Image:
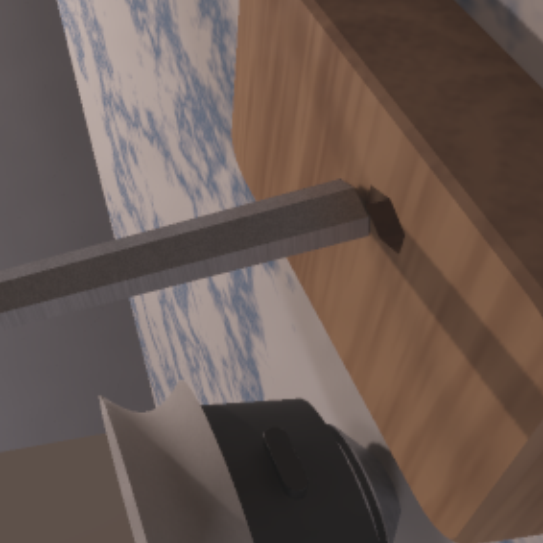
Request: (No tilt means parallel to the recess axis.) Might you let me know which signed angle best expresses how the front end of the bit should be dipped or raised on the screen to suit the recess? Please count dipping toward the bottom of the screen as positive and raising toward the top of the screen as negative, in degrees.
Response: +3°

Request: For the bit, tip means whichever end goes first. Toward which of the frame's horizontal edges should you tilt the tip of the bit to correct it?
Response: Toward the bottom edge

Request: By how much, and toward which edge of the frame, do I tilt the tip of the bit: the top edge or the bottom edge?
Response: 3° toward the bottom edge

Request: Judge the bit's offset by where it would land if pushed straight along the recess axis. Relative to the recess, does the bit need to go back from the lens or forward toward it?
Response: Forward toward the lens, 3.9 mm.

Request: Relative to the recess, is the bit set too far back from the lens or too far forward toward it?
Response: Too far back from the lens, 3.9 mm.

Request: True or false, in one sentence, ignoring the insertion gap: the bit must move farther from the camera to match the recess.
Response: False, it must not move farther from the camera.

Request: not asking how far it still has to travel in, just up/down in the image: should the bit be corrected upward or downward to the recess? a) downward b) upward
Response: a

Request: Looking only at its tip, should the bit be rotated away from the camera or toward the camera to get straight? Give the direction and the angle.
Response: Away from the camera, 4°
